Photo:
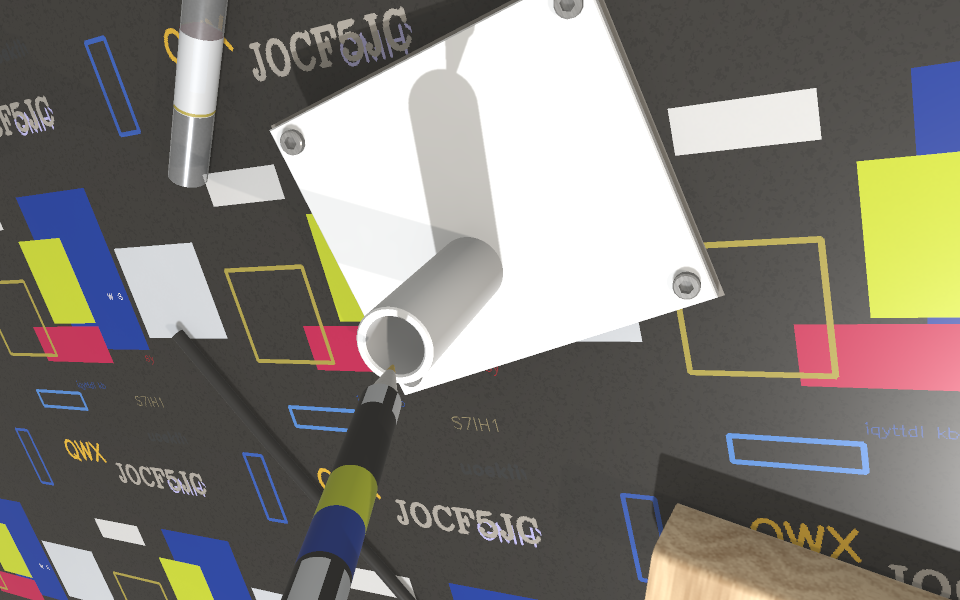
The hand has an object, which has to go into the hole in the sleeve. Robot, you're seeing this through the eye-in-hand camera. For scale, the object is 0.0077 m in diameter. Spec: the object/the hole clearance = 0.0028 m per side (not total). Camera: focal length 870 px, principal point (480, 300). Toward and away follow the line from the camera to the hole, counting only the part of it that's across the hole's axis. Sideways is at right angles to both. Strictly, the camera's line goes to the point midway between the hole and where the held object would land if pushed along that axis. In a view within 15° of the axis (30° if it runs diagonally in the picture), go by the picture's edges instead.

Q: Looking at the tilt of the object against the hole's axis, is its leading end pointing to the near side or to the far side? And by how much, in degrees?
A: Far side, 14°
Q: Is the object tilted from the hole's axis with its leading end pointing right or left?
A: Left
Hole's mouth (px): (393, 346)
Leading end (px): (392, 366)
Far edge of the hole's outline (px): (375, 365)
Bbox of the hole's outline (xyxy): [364, 316, 423, 375]
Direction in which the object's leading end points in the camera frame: [0.04, -0.32, 0.95]
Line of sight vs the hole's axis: 35°
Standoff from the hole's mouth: 6 mm
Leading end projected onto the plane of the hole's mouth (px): (404, 353)
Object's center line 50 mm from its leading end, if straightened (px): (258, 506)
